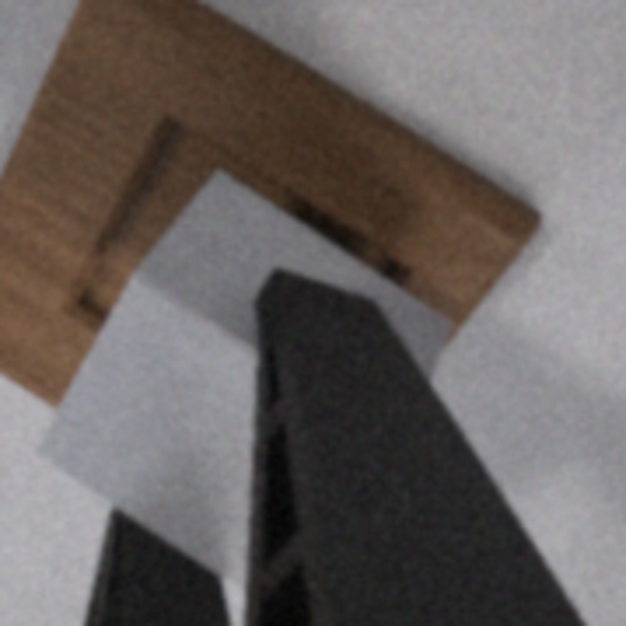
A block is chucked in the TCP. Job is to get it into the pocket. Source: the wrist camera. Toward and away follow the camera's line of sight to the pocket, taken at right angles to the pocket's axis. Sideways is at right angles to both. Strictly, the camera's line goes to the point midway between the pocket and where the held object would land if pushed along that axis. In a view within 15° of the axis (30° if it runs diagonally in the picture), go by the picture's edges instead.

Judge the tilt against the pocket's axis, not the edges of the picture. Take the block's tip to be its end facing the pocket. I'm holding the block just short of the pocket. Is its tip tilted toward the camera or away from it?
Toward the camera.
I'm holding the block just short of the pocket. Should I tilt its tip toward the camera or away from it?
Away from the camera.
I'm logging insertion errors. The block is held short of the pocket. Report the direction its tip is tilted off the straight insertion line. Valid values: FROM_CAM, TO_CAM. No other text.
TO_CAM
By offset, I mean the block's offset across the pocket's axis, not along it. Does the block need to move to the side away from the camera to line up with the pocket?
Yes
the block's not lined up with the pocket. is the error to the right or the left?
to the right
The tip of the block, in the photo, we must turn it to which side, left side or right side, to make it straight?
left
